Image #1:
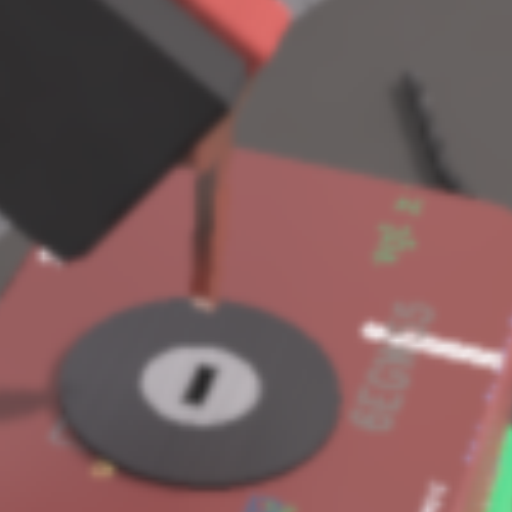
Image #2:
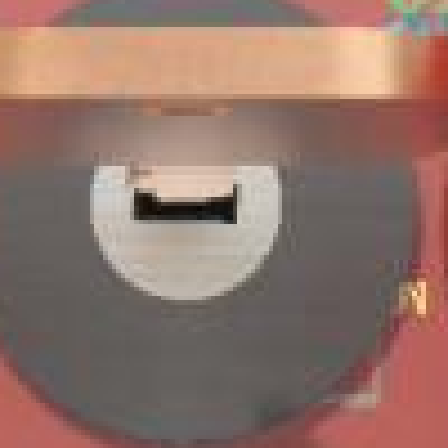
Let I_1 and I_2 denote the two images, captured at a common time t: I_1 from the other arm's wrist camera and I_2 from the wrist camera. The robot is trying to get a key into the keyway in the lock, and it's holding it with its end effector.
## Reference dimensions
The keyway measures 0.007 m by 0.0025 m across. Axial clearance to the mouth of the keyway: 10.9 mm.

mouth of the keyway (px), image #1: (200, 385)
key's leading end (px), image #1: (207, 302)
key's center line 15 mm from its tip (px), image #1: (214, 184)
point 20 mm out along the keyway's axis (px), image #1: (210, 235)
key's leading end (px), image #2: (177, 183)
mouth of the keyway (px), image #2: (185, 202)
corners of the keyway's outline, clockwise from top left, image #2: (133, 182), (239, 184), (238, 223), (132, 220)
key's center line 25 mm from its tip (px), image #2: (180, 132)
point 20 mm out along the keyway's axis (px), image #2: (187, 165)
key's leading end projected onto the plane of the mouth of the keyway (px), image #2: (177, 202)
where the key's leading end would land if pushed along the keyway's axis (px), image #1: (201, 381)
